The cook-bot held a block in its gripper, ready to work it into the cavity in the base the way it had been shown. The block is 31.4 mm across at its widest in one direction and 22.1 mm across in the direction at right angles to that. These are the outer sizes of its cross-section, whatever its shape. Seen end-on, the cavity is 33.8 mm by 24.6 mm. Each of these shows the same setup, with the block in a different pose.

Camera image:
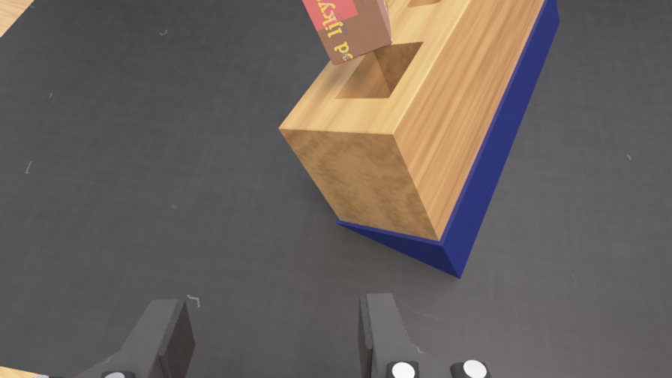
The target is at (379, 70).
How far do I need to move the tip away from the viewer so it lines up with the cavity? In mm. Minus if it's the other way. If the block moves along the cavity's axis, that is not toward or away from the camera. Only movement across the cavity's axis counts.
-4.0
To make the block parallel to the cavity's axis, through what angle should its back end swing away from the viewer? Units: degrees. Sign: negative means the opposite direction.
-1.4
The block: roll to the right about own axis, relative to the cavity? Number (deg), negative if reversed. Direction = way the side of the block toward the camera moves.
28.6
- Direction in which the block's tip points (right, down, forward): [0.40, 0.66, 0.64]
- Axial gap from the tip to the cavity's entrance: 13.7 mm

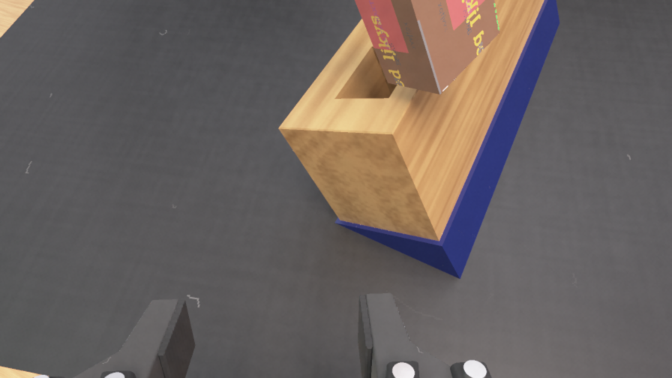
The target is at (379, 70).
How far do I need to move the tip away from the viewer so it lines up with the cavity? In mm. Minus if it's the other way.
22.8
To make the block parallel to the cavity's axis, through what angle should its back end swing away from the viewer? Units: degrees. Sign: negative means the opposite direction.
-0.1
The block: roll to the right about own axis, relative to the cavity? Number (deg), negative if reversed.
-16.8
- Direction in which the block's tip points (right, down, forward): [0.40, 0.64, 0.65]
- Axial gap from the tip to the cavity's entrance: 7.1 mm
